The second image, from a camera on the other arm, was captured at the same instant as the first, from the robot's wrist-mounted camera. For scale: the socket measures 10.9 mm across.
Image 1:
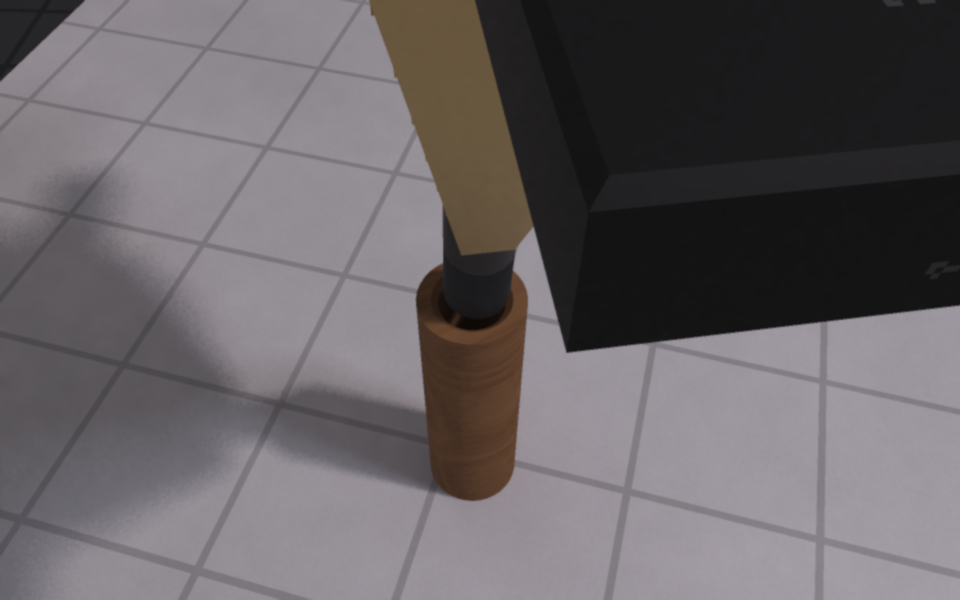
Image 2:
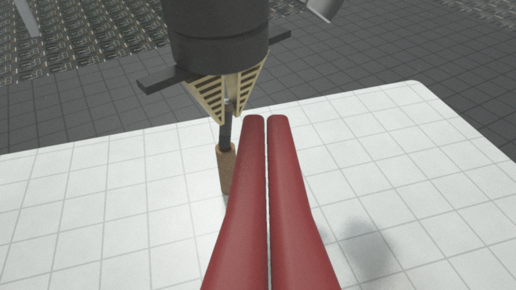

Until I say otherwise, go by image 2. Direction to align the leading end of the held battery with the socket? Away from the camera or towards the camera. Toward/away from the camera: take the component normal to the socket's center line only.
towards
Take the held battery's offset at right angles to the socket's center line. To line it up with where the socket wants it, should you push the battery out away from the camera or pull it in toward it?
Pull in
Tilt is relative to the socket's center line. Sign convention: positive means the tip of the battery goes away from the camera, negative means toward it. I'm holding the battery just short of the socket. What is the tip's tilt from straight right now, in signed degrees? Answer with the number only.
-5
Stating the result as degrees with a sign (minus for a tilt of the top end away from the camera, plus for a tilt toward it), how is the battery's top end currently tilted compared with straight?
-5°
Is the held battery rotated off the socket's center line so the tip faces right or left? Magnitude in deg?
left, 8 degrees
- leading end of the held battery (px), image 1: (476, 290)
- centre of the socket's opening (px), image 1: (472, 298)
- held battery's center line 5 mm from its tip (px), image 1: (477, 274)
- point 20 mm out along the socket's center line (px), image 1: (471, 209)
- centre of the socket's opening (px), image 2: (225, 147)
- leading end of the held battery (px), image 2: (224, 145)
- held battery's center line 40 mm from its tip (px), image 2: (226, 105)
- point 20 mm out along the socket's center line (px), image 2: (223, 130)
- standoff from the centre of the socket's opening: 2.0 mm
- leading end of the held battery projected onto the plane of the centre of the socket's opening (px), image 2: (224, 147)
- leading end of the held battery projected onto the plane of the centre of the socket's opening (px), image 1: (476, 298)
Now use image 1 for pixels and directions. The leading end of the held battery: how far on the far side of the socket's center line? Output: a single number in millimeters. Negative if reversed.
0.1
